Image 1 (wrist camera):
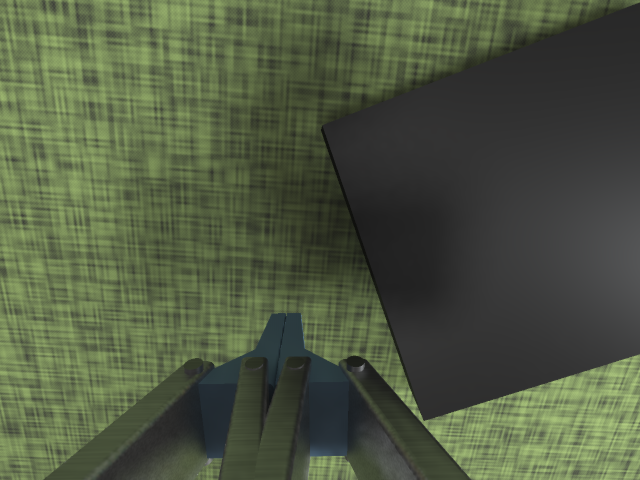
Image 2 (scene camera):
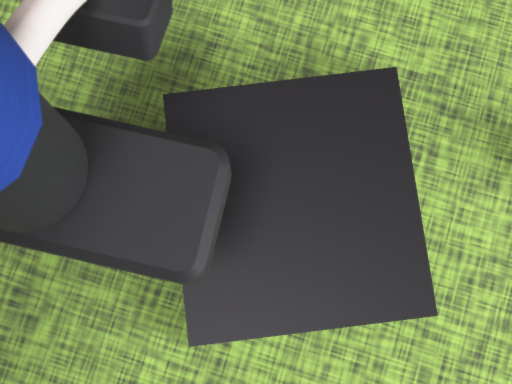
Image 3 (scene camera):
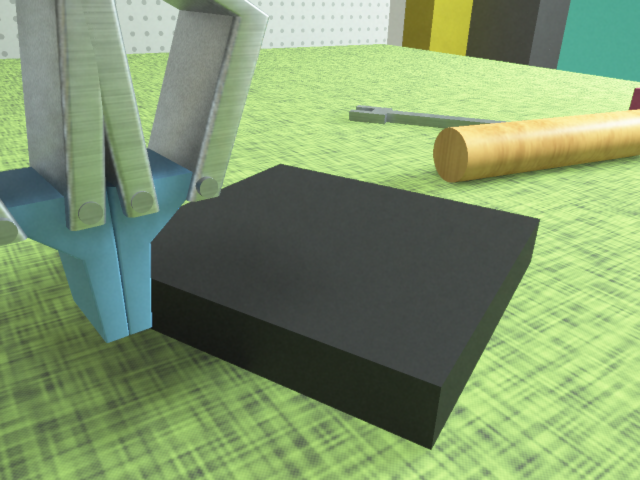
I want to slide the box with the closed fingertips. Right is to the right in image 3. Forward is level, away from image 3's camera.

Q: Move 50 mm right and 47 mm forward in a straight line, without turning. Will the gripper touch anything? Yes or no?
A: No
